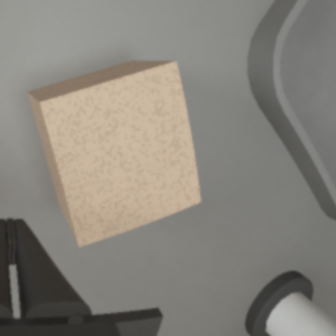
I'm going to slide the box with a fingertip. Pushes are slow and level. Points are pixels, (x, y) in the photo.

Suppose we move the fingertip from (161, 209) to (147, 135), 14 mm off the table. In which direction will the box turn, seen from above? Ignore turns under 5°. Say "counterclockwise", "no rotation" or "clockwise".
counterclockwise
